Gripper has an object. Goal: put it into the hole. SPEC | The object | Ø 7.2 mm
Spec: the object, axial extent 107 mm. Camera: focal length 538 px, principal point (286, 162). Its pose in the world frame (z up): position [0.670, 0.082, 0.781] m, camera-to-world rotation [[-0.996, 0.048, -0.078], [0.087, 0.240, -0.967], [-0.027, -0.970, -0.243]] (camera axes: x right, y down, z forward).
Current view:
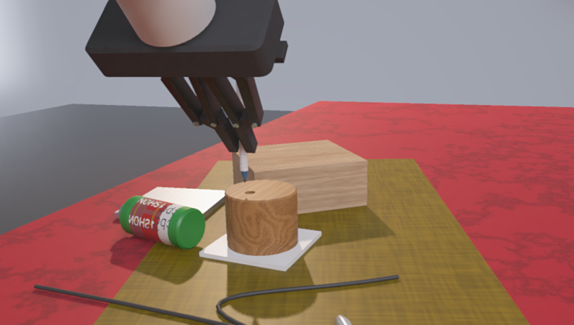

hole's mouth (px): (249, 192)
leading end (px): (244, 182)
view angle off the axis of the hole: 73°
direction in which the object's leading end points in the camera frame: [0.03, 0.97, 0.24]
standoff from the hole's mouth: 8.7 mm
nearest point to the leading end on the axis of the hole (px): (249, 182)
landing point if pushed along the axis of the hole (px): (245, 192)
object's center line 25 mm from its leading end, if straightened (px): (243, 154)
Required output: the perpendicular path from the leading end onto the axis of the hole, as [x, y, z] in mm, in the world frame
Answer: [-4.0, 1.1, 0.0]
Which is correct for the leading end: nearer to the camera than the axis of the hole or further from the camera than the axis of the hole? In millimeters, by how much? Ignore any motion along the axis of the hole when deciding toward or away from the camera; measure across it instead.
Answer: Can't tell exactly from this view: somewhere between 7.0 mm nearer and 6.0 mm further. I'd look again from closer, or from another side.
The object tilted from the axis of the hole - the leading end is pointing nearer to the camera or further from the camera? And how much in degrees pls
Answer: 0°
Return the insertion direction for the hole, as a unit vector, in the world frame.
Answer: [0.00, 0.00, -1.00]
